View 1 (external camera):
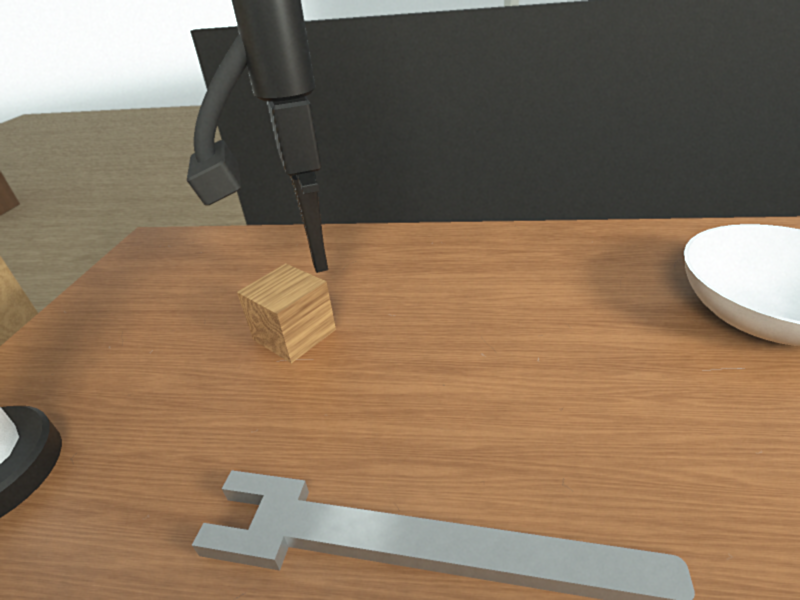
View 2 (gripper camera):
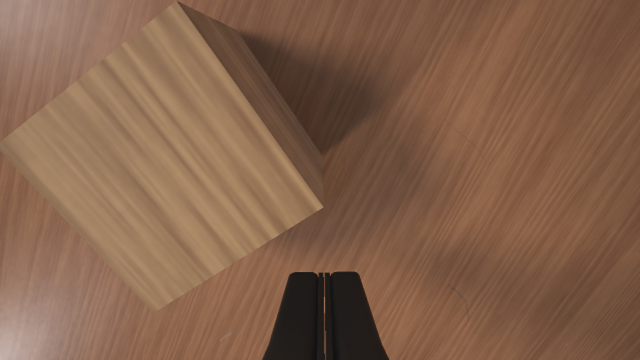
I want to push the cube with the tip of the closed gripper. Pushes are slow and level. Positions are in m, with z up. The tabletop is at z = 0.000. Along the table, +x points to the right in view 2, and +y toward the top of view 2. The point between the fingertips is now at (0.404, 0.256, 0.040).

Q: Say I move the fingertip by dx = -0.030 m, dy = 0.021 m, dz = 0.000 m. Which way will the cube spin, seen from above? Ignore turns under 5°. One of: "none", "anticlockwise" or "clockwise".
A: clockwise

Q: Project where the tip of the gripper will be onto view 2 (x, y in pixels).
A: (209, 220)

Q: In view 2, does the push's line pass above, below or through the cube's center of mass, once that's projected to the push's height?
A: Below it

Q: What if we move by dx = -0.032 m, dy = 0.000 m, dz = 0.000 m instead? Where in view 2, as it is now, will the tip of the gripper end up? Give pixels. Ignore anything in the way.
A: (208, 289)
